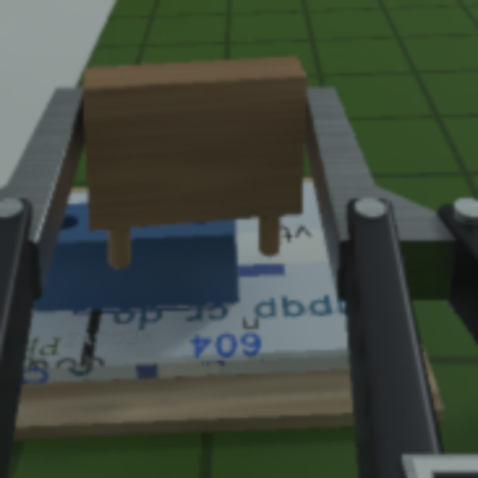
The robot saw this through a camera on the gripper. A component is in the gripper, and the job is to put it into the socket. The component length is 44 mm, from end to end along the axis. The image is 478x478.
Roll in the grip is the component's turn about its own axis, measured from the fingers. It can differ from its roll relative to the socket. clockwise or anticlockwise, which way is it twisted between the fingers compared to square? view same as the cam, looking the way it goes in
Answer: anticlockwise

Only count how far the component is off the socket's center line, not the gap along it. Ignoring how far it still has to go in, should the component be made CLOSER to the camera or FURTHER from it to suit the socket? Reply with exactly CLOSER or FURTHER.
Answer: FURTHER

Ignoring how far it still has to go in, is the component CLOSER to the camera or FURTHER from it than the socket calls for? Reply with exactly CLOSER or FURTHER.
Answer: CLOSER

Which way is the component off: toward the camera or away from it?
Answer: Toward the camera, 21 mm.

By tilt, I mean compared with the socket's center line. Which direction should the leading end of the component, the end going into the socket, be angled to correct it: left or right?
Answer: right

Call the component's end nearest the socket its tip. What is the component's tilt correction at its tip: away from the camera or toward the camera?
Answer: The tip needs 3° toward the camera.

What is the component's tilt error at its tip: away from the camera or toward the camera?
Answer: The tip is off by 3° away from the camera.

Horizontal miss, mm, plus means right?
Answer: 13 mm

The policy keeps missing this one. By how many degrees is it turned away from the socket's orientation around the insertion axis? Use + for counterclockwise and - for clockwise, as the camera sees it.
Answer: 7°
